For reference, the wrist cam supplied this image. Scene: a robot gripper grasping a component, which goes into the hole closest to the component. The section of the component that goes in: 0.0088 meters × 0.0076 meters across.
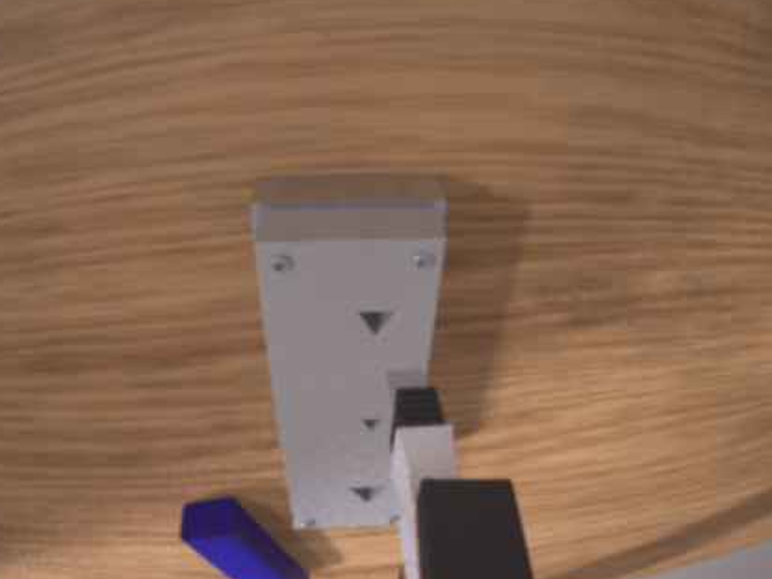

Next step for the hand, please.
Swing the component's rear end 2° left, pivoting on its tip. Move the component 4.2 mm left and 2.9 mm to the near side. Then guide it straight in.
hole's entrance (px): [377, 320]
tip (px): [403, 377]
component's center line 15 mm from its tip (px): [414, 426]
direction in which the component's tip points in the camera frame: [-0.14, -0.64, 0.76]
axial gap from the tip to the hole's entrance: 17.9 mm
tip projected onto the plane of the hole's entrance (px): [394, 326]
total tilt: 3°
